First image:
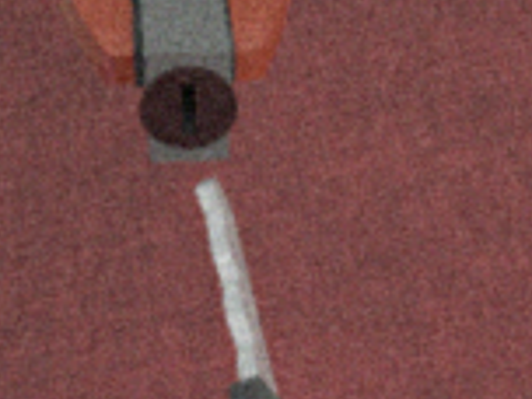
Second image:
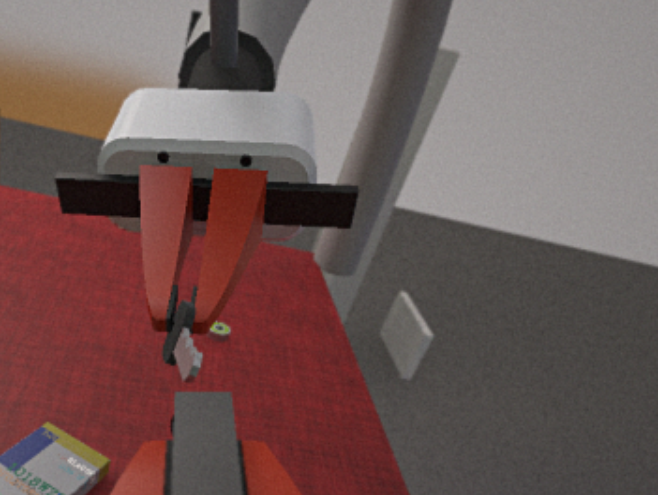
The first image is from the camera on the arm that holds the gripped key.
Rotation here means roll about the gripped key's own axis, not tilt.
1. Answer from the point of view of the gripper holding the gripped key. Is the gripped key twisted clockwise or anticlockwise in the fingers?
anticlockwise
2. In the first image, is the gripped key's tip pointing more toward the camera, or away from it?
away
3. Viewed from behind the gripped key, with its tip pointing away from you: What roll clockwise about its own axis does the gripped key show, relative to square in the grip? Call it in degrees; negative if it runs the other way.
-19
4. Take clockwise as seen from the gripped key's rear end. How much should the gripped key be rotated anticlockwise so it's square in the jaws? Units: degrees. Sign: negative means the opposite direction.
-19
